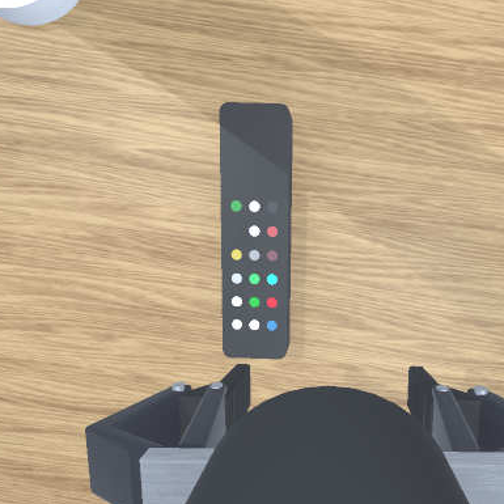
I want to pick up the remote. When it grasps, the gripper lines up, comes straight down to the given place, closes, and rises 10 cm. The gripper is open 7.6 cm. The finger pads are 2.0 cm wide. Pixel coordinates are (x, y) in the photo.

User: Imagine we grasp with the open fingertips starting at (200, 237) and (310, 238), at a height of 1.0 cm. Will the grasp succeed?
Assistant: Yes
